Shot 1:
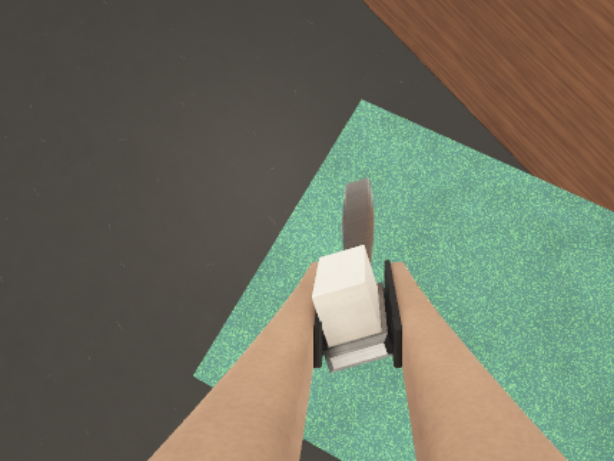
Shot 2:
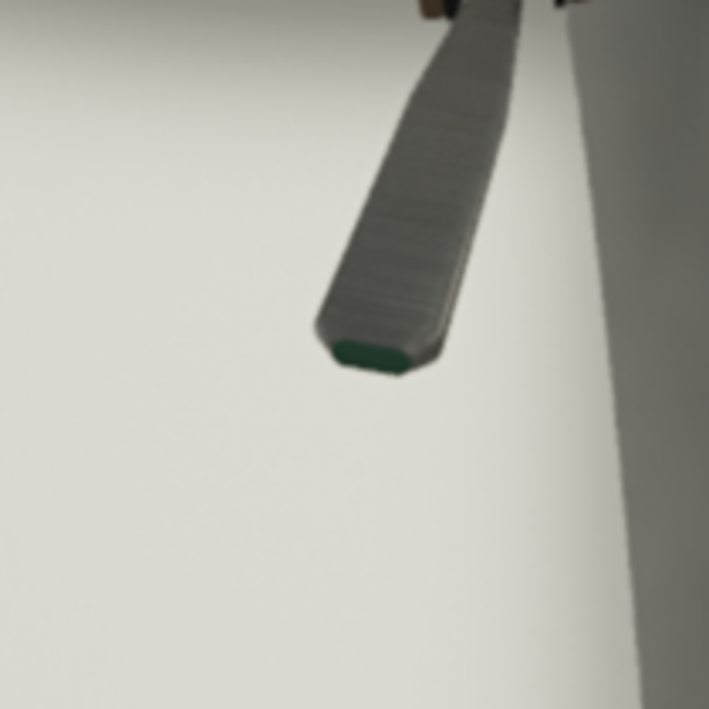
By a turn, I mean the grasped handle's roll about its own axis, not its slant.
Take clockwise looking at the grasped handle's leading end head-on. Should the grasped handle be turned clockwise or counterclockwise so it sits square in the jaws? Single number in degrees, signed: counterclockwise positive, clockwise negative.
17
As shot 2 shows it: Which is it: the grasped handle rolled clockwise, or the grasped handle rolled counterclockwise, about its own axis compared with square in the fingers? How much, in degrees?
17° clockwise
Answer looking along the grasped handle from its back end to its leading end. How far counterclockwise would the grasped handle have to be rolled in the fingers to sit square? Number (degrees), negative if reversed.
-17
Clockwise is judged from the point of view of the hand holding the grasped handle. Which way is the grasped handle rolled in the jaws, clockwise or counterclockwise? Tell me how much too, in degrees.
17° counterclockwise
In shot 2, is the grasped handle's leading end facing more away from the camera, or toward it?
Toward
